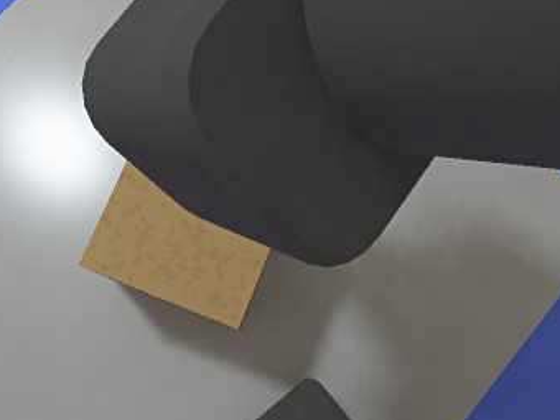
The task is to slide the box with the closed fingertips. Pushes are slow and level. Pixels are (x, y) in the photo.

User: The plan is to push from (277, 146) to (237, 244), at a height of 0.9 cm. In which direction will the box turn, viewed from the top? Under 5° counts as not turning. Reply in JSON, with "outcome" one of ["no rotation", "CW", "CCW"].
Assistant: {"outcome": "CW"}

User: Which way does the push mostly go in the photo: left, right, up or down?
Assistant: down
